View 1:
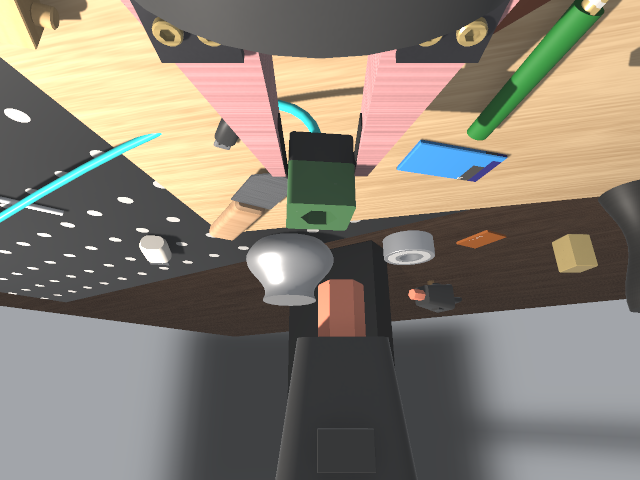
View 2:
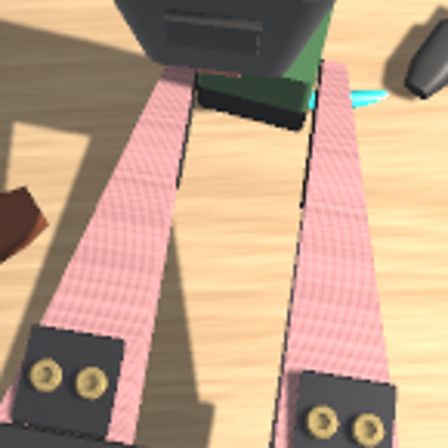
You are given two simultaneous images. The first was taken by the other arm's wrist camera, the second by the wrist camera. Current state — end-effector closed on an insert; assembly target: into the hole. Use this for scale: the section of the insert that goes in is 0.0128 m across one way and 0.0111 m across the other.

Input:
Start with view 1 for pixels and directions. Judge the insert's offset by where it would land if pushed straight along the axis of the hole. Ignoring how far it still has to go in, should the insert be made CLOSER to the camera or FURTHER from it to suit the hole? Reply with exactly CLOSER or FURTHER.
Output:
FURTHER
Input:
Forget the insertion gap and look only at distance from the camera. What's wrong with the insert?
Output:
Too close to the camera.
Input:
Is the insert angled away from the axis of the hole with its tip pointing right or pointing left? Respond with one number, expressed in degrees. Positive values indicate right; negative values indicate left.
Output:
0
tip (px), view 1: (340, 284)
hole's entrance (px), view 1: (319, 218)
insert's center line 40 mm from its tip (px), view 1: (344, 444)
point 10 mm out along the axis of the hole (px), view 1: (319, 244)
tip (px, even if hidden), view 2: (222, 44)
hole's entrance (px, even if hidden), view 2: (267, 19)
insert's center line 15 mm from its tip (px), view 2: (224, 5)
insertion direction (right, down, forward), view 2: [-0.02, 0.40, 0.92]
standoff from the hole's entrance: 29.3 mm
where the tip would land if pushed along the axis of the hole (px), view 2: (220, 106)
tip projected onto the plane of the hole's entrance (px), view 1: (338, 192)
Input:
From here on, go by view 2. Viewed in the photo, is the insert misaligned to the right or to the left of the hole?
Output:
Left
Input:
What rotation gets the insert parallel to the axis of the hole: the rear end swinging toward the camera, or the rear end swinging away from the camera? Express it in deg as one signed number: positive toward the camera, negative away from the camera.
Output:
0
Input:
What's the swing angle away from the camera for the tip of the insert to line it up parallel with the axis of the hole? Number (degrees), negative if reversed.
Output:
0
